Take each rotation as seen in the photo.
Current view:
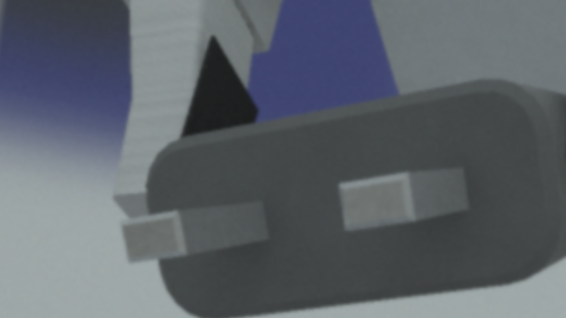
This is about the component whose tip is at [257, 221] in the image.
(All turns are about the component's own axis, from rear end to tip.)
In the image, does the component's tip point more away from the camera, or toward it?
Toward

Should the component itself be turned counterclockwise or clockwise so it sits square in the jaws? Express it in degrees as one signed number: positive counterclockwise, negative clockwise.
-4

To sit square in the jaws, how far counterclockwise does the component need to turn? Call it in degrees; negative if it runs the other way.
-4
